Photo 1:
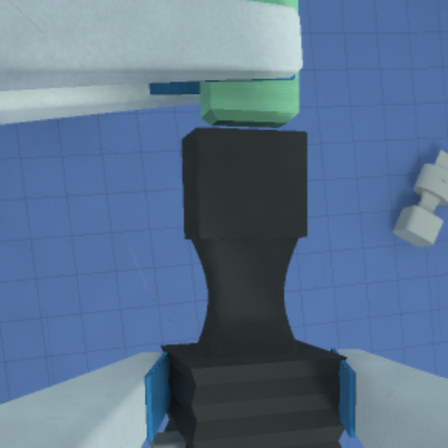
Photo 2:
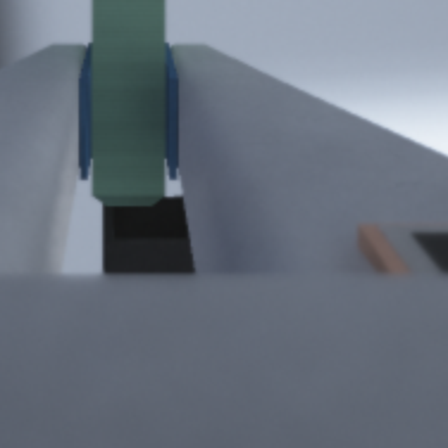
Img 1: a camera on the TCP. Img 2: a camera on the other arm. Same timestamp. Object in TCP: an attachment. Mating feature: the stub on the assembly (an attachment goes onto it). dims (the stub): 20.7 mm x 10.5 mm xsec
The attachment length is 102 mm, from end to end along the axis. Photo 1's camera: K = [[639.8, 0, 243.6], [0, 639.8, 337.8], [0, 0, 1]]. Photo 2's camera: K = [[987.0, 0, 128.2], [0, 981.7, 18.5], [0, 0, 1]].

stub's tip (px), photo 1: [249, 124]
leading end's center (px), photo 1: [243, 135]
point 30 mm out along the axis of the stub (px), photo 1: [251, 254]
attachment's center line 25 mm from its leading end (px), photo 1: [244, 246]
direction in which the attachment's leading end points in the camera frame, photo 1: [-0.02, -0.99, -0.14]
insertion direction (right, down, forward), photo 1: [-0.02, -0.99, -0.14]
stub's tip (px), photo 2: [128, 191]
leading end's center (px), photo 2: [153, 216]
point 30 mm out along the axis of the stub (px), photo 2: [128, 381]
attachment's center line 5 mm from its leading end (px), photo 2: [153, 249]
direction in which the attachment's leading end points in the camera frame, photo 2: [0.00, -1.00, -0.07]
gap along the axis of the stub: 3.2 mm
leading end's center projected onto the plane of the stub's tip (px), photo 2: [153, 196]
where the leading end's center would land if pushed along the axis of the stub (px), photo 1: [242, 120]
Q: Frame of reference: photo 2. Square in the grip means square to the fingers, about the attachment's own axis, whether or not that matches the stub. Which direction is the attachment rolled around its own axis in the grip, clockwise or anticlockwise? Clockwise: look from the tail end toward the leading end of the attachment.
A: clockwise
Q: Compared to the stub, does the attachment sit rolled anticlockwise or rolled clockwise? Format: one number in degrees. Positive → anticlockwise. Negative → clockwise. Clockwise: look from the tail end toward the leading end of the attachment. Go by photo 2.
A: -1.6
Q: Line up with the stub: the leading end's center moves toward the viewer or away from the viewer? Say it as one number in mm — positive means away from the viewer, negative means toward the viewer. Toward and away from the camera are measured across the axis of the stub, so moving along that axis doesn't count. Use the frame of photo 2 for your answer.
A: 2.6
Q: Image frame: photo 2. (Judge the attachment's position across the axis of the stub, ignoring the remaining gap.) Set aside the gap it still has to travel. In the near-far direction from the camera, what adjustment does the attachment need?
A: Move it farther from the camera.
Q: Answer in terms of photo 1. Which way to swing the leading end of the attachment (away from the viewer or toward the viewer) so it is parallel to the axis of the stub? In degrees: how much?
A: 0.0°
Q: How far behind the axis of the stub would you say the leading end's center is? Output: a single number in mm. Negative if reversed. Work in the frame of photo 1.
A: -4.4
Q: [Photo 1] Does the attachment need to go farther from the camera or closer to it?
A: Farther from the camera, by 4.4 mm.
